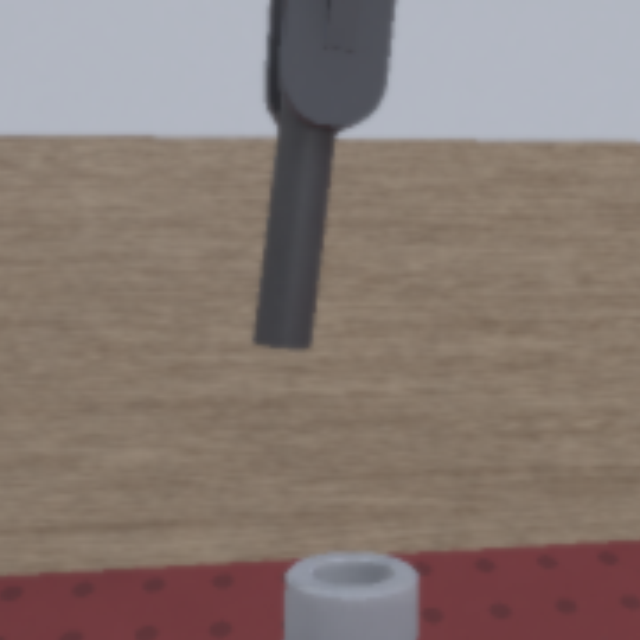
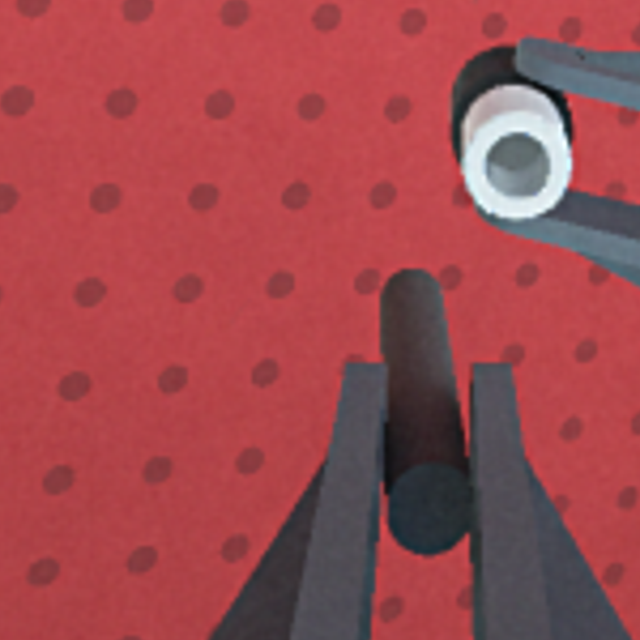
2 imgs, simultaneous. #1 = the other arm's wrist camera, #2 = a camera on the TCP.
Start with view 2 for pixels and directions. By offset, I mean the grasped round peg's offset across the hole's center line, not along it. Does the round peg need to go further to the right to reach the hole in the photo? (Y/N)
Y
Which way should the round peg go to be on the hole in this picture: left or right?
right
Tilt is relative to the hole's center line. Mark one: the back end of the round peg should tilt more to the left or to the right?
left
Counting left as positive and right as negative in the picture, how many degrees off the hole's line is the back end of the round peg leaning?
-4°
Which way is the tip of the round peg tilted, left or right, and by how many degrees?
Left, 4 degrees
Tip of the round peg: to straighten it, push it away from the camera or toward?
Toward
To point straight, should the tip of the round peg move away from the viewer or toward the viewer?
toward
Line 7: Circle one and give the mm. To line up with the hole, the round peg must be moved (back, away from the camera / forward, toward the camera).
Forward, toward the camera, 5 mm
